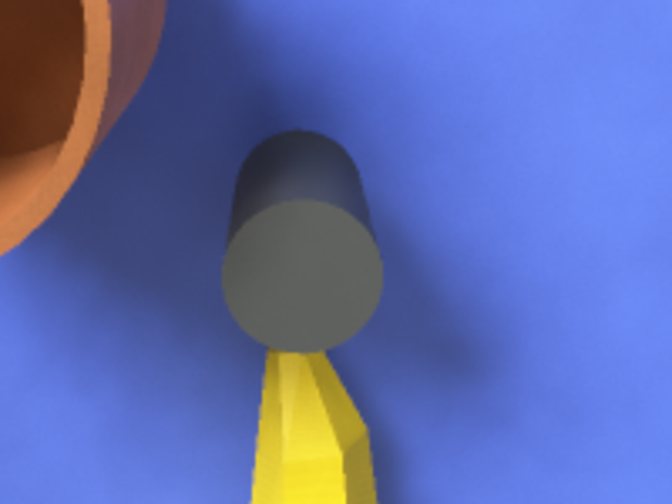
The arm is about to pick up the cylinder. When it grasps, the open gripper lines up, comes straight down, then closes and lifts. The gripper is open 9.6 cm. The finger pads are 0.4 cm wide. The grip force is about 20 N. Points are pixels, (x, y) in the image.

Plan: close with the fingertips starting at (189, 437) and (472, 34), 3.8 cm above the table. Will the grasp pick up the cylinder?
Yes
